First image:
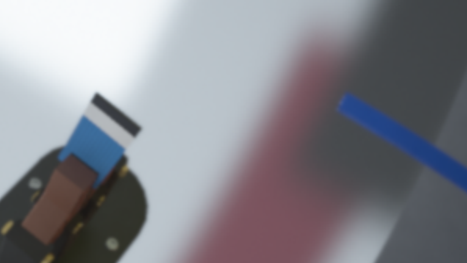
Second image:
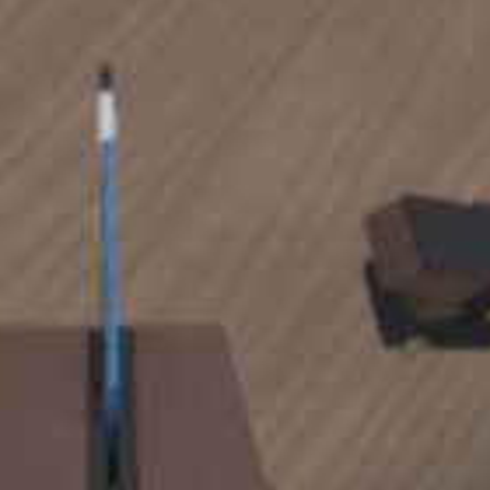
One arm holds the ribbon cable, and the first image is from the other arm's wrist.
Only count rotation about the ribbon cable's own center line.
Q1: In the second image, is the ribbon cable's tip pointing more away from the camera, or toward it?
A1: away

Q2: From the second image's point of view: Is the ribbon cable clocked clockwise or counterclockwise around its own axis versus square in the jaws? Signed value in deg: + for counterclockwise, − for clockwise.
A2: -1
